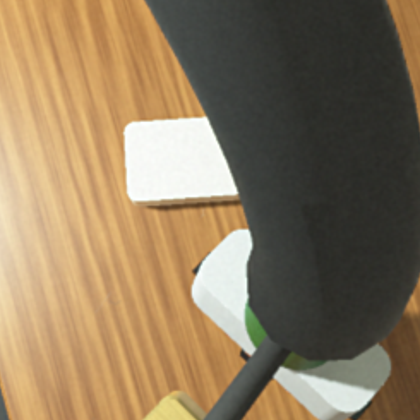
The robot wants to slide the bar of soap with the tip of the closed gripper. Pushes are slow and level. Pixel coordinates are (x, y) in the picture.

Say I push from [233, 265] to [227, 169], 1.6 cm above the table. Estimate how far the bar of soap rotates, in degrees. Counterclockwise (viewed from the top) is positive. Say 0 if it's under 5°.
32

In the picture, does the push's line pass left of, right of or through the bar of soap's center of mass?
Right of it

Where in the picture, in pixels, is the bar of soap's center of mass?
[188, 161]

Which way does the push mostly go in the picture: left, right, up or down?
up
